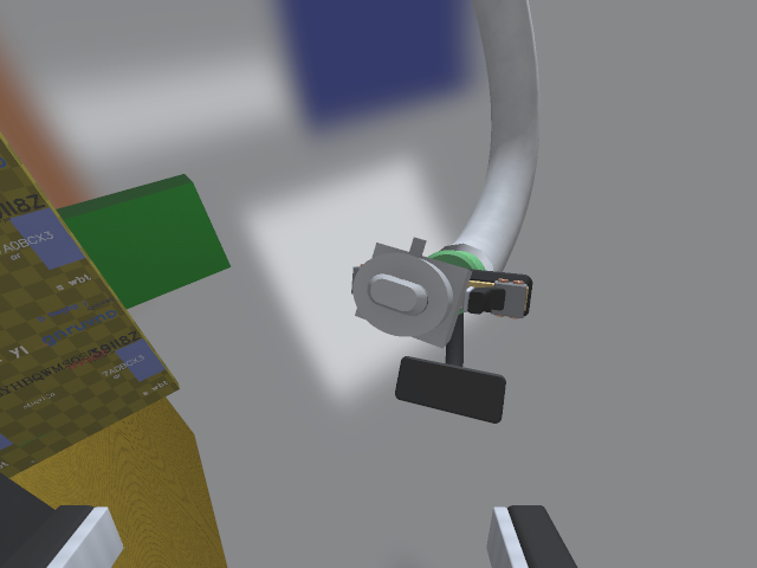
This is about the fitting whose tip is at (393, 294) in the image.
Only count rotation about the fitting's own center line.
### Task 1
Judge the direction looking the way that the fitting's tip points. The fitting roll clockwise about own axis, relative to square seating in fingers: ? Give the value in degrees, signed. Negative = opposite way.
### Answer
-11
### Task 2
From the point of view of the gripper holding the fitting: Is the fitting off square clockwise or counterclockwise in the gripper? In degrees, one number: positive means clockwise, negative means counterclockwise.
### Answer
-11
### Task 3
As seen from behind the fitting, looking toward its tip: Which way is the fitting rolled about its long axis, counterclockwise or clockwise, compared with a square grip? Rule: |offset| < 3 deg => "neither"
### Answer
counterclockwise
